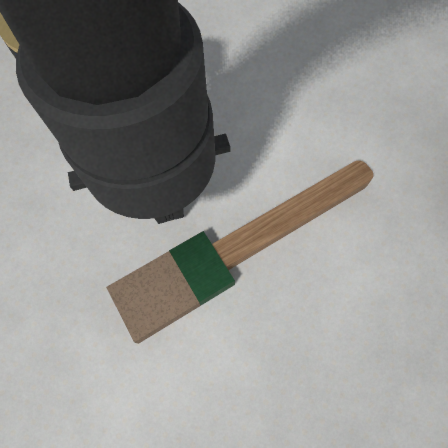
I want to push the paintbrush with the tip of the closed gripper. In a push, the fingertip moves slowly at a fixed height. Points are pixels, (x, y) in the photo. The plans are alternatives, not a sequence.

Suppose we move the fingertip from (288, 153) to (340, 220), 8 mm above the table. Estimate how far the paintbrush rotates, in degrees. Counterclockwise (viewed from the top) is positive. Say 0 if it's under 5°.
-20

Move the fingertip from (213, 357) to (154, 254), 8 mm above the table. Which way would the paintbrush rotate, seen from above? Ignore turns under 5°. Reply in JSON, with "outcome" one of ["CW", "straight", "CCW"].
{"outcome": "CW"}

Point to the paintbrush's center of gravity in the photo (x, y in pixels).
(230, 251)

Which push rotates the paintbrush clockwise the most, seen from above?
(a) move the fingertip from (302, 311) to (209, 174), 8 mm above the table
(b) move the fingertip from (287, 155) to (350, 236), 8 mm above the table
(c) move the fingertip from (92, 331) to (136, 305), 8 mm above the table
(b)

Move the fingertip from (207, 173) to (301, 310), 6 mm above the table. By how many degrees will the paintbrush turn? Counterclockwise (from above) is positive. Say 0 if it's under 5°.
-45

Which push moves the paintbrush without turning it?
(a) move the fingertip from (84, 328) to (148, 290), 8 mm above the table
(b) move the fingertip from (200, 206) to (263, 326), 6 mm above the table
(a)

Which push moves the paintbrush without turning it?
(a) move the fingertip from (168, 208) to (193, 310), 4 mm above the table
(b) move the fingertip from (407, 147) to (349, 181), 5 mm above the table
(b)
